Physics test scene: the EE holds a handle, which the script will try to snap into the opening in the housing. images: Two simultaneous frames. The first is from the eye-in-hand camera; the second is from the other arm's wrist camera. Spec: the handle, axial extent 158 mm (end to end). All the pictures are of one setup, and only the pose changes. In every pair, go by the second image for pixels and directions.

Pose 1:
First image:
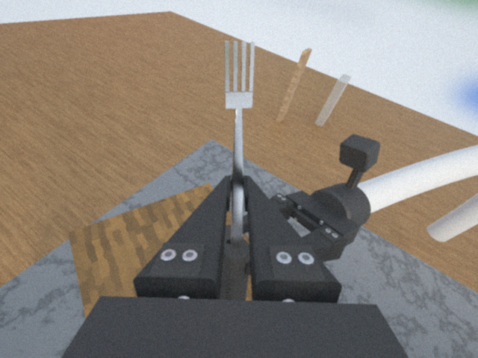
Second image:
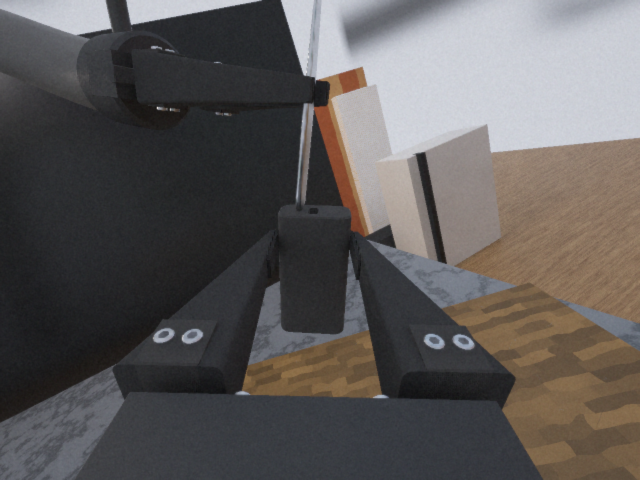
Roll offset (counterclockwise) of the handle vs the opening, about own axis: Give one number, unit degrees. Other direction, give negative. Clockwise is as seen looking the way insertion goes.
-14.8
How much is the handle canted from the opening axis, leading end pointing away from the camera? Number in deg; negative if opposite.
+0.5
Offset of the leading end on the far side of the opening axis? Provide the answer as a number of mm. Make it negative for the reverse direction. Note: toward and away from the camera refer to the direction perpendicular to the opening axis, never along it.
+0.8

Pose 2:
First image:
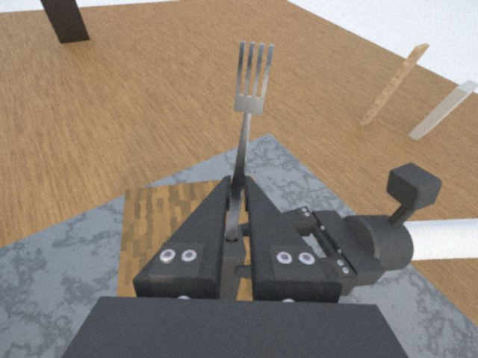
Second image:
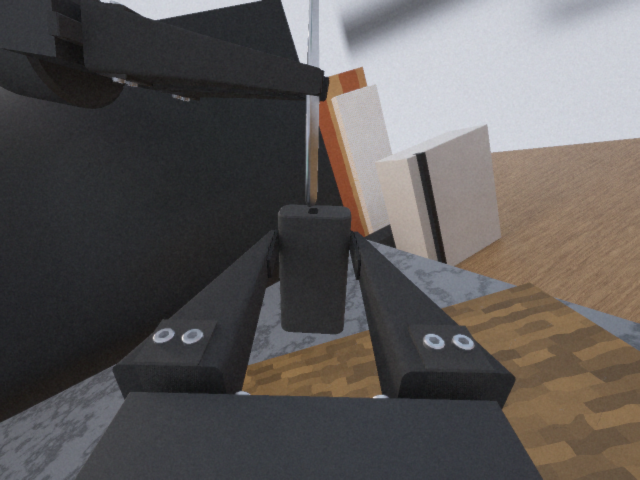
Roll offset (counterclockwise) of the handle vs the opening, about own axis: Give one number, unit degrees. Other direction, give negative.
-27.1
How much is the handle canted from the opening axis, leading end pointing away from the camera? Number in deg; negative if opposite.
0.0
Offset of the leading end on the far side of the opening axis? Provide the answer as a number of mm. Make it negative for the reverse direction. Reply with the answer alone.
+2.1

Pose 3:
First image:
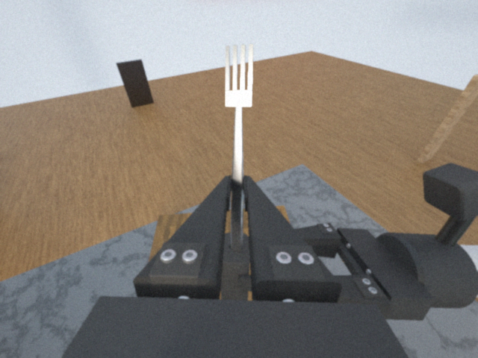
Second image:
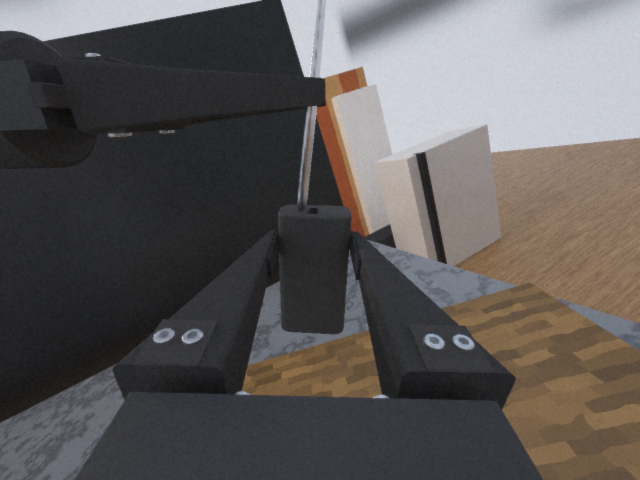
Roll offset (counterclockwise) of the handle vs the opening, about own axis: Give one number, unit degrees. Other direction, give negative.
-15.1
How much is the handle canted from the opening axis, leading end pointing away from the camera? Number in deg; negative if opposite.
+0.4
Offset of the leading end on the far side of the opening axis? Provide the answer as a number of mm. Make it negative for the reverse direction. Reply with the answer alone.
+0.1

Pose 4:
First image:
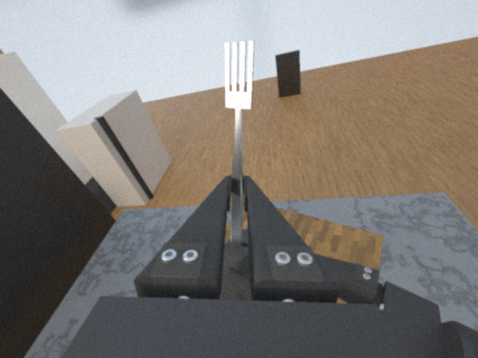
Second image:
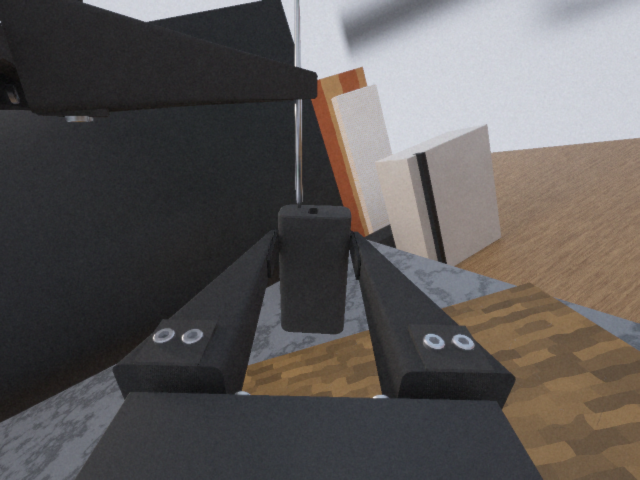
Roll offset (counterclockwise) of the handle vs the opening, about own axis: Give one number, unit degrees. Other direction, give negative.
+9.2
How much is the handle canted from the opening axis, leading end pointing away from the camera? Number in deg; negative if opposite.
-0.1
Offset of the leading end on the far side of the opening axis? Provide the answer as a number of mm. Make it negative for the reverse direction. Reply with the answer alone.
+0.9

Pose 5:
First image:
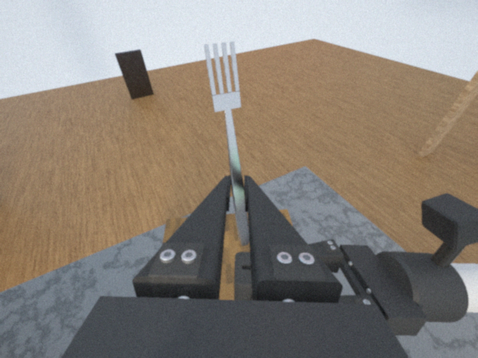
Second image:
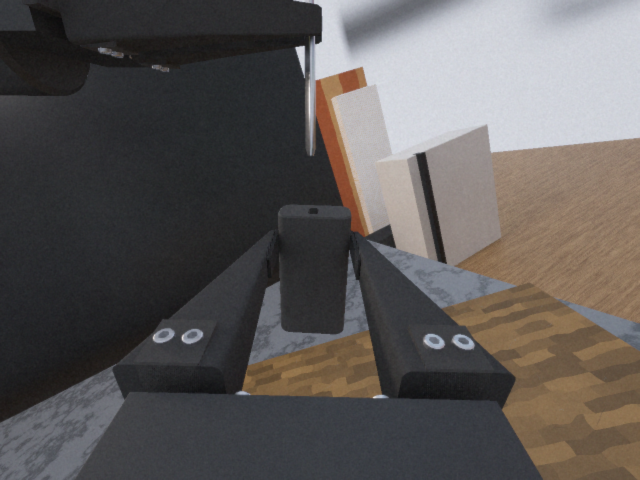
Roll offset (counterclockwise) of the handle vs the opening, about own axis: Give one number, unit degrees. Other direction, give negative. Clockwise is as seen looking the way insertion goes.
+21.5
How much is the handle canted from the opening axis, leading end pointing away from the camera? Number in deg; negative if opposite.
-7.2
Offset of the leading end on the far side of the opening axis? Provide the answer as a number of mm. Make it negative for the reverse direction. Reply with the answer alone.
+4.1

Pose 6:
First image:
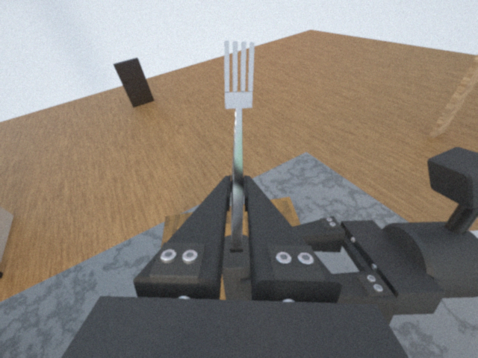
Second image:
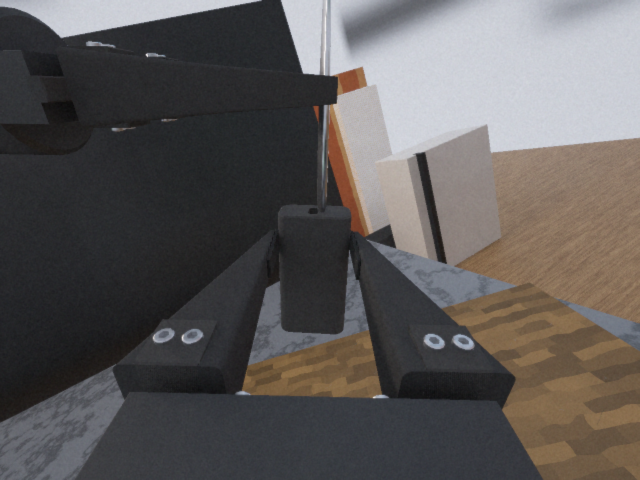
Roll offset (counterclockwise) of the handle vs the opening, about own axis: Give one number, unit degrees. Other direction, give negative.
+19.5
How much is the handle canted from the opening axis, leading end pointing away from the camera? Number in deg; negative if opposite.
+5.2
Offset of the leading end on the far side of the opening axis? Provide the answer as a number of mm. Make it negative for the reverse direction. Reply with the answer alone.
-0.3
